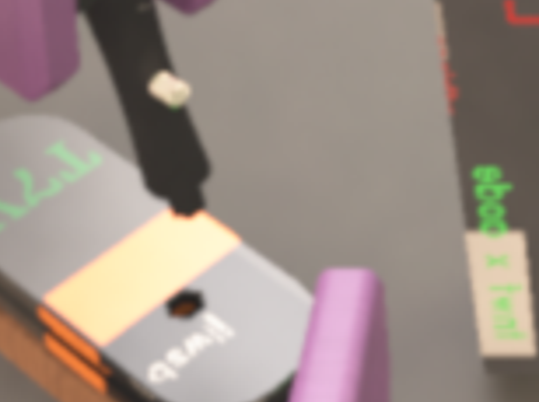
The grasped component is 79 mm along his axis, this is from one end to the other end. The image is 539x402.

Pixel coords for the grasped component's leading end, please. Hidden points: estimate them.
[188, 205]
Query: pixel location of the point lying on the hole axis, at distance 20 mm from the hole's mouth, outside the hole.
[167, 191]
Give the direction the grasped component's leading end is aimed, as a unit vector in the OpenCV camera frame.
[0.05, 0.73, 0.68]
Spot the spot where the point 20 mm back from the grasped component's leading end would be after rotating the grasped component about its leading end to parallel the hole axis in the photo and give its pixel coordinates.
[169, 77]
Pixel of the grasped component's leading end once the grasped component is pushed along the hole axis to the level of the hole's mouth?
[204, 322]
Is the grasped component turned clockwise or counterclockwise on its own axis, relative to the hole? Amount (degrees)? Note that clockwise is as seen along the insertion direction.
Can't tell exactly from this view: somewhere between 4.0° clockwise and 25.0° counterclockwise. A closer look or another angle would help.
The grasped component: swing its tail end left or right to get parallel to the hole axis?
right
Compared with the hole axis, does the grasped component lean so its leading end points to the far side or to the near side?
far side
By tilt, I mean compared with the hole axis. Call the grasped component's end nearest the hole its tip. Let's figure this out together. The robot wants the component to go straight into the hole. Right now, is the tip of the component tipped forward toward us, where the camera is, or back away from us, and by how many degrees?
Back away from us, 4.1 degrees.
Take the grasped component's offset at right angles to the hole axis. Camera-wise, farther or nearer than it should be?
Nearer
